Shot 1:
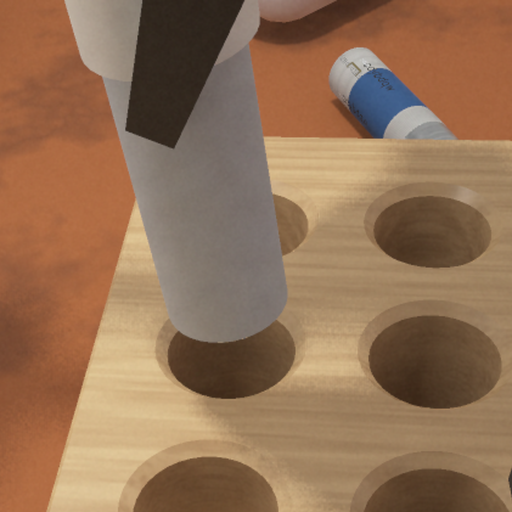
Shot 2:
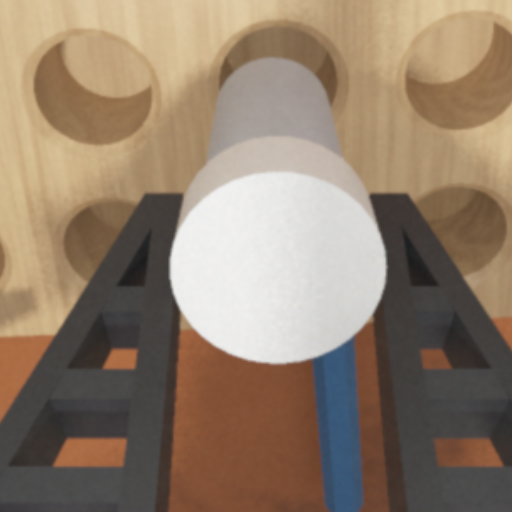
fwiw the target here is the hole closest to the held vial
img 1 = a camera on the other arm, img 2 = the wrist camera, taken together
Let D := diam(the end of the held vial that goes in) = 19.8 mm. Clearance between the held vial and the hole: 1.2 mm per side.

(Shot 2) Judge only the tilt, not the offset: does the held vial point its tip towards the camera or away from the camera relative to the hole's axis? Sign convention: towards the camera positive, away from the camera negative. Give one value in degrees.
-6.1
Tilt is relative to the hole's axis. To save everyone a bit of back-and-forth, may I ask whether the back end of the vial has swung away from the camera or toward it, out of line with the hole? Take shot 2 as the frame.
Toward
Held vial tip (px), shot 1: (228, 304)
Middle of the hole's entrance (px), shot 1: (230, 343)
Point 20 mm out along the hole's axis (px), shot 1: (223, 252)
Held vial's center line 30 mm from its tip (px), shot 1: (194, 146)
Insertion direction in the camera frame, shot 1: [0.06, 0.65, 0.76]
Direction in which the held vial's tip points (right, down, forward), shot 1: [0.16, 0.65, 0.74]
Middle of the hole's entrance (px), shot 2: (278, 87)
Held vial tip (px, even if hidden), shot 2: (272, 111)
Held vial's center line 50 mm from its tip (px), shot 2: (277, 238)
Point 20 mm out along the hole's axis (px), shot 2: (280, 134)
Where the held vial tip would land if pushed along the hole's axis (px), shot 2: (271, 89)
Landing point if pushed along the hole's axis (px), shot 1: (231, 348)
